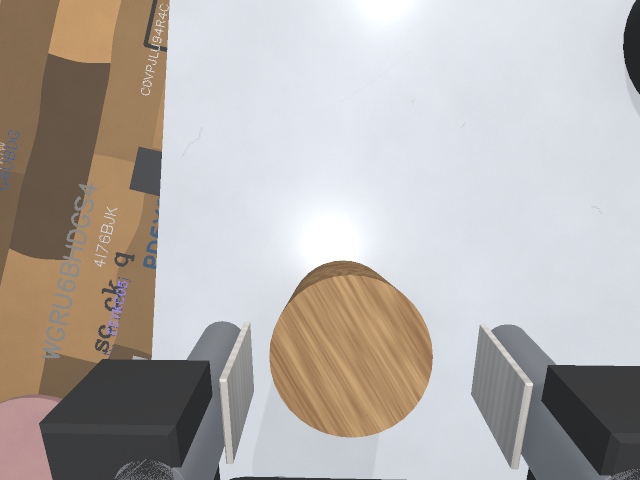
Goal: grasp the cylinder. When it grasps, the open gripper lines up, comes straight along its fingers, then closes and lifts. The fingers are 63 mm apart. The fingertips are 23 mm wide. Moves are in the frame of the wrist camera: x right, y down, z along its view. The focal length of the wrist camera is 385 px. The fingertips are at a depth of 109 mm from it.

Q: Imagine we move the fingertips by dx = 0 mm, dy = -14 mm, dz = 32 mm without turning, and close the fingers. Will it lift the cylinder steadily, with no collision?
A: Yes.

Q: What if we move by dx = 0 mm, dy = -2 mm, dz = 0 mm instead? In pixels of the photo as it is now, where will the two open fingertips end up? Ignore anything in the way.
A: [252, 350] and [474, 352]

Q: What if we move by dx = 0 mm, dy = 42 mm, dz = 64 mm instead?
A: [277, 407] and [417, 409]

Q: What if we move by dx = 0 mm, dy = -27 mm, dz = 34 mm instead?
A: [268, 257] and [437, 258]

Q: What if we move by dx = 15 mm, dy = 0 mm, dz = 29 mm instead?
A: [309, 332] and [485, 334]

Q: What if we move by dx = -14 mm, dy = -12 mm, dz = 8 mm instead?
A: [212, 311] and [417, 313]

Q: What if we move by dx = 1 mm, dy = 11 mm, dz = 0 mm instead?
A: [255, 394] and [477, 397]
